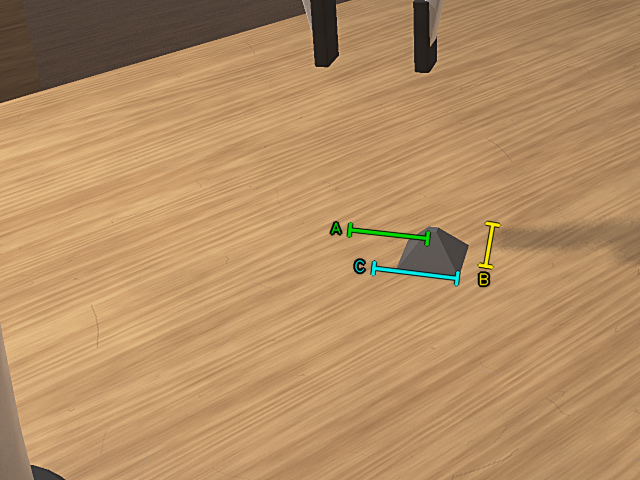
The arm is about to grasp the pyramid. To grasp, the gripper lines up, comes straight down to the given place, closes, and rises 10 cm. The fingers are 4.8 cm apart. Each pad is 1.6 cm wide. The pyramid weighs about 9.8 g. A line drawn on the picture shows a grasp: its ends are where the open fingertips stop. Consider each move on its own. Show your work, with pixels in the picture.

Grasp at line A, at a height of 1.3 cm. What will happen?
Open fingertips: (349, 229) and (427, 238)
Way in: a finger hits the pyramid at (438, 227).
Answer: A finger hits the pyramid on the way in.

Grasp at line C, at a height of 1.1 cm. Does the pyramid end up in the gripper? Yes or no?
Open fingertips: (373, 268) and (457, 278)
Way in: clear.
Between the pads: nothing. They close 1.7 cm to the side of it.
Answer: No
